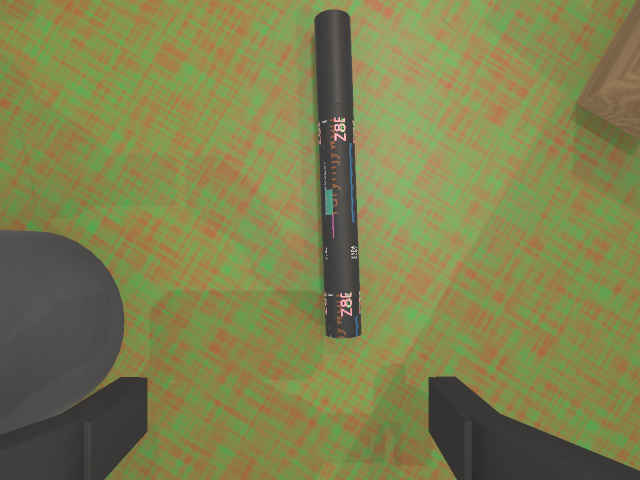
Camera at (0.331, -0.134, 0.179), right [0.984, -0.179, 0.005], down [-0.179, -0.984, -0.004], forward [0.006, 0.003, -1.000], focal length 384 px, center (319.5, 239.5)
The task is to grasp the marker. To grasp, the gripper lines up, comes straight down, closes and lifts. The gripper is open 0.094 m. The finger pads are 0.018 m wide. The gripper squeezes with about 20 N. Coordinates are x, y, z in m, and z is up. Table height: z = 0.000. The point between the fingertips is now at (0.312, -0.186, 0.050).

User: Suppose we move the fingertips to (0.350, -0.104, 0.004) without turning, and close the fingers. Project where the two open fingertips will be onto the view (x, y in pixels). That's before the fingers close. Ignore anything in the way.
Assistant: (244, 169) and (450, 169)

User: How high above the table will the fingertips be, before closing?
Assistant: 0.004 m

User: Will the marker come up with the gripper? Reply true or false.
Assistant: true

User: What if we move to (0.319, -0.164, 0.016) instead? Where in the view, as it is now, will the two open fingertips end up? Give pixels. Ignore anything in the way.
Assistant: (192, 314) and (413, 314)

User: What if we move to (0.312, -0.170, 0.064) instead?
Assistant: (118, 372) and (431, 371)

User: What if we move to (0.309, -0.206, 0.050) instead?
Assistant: (152, 465) and (432, 464)
